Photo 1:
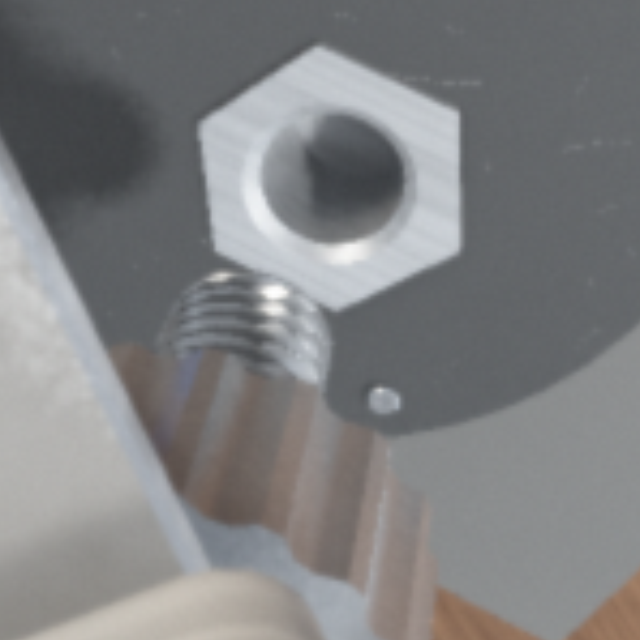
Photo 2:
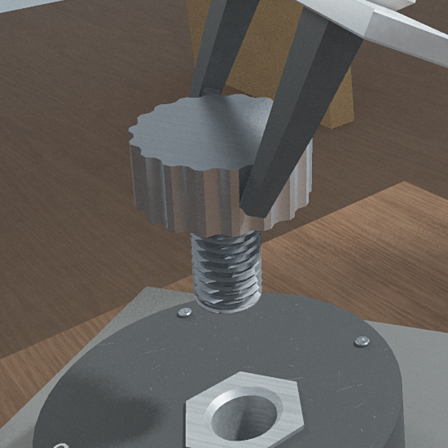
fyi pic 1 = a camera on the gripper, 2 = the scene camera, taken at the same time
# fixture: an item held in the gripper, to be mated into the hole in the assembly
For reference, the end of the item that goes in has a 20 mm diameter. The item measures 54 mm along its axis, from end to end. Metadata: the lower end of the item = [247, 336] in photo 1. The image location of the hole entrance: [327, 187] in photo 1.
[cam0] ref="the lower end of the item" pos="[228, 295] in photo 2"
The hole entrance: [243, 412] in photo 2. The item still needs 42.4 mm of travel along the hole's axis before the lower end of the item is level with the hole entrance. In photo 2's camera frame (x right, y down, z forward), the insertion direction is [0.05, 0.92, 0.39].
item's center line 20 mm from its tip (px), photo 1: [214, 442]
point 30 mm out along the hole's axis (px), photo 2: [232, 332]
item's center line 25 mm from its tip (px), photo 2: [225, 222]
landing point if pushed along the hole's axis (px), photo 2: [244, 409]
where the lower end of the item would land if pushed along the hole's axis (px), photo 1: [329, 179]
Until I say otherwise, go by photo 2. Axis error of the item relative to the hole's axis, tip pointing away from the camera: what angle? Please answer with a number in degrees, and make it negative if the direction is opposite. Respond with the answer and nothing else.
4
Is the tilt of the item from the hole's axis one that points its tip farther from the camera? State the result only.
yes
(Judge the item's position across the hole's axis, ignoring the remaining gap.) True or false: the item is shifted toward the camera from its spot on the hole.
False
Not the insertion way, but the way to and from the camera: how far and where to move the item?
1 mm closer to the camera
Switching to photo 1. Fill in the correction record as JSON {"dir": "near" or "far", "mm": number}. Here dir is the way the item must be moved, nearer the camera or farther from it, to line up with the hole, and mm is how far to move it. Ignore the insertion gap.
{"dir": "far", "mm": 1}
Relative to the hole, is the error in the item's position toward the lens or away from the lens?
Toward the lens
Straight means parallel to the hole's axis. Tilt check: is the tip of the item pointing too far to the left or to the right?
left
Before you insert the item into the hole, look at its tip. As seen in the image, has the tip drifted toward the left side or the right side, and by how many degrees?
The left side, 6 degrees
